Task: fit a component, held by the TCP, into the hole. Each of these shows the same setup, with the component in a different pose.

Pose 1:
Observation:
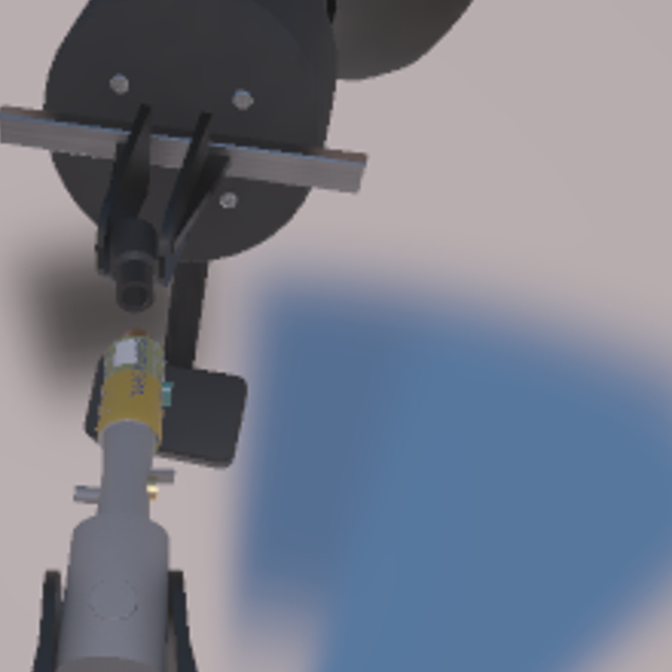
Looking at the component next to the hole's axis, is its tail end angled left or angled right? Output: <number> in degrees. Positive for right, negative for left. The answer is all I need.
-4.2

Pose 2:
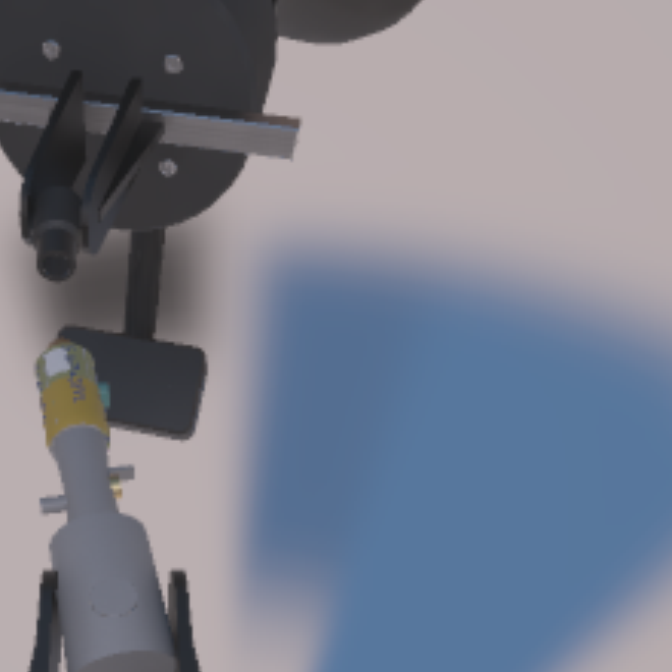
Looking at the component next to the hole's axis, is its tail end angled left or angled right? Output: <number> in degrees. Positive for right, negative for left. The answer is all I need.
8.3

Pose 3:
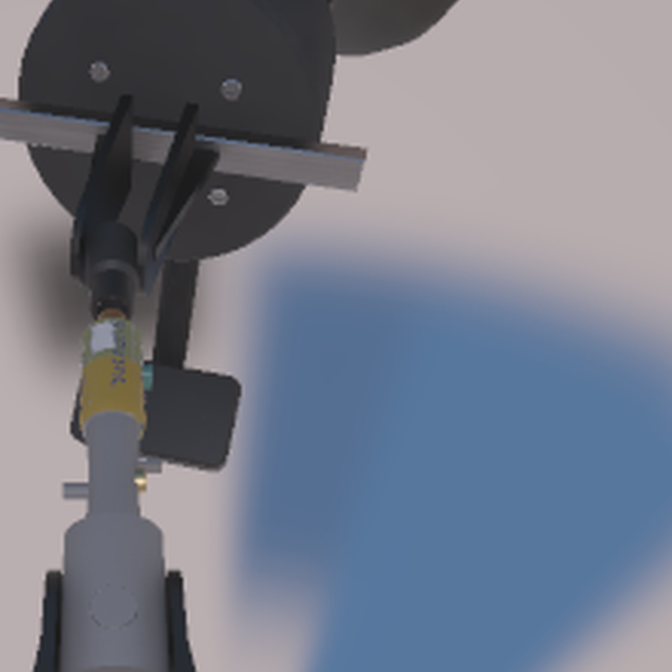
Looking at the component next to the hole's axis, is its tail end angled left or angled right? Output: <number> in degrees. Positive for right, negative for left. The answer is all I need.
0.0

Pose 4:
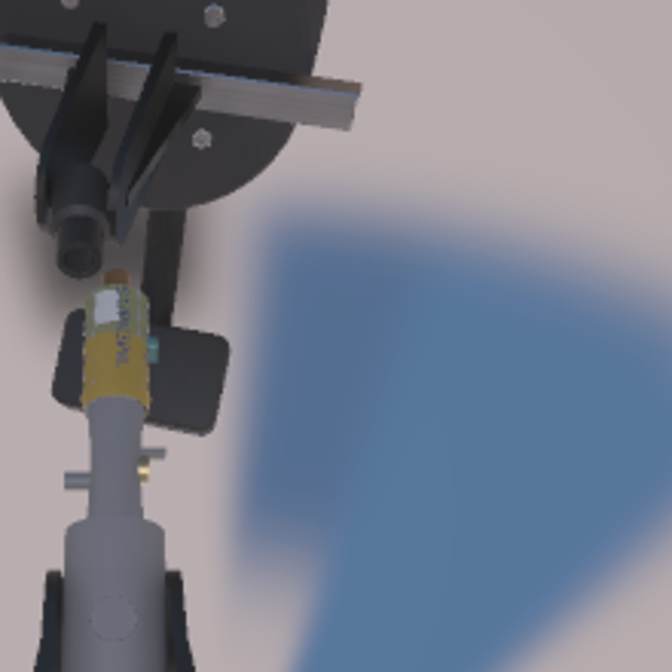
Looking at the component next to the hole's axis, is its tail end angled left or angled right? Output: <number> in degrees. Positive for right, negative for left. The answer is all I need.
-0.6

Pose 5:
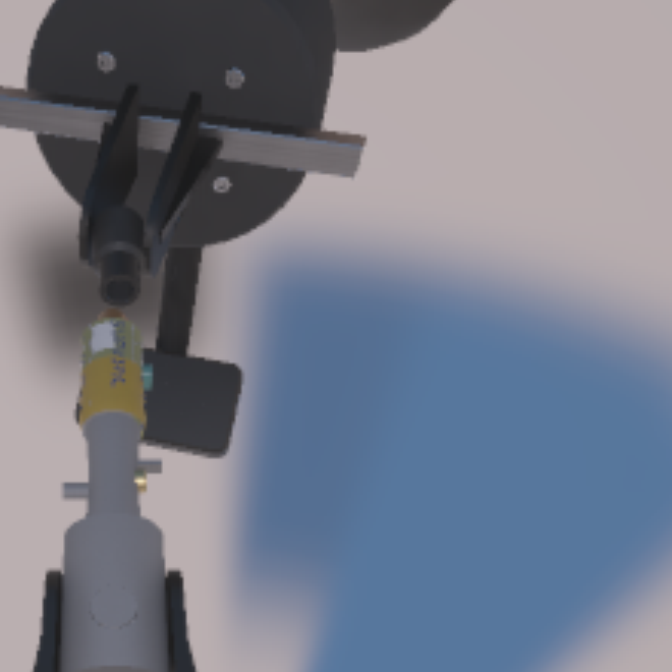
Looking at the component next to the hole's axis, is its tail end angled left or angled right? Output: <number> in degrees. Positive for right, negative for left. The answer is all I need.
0.0
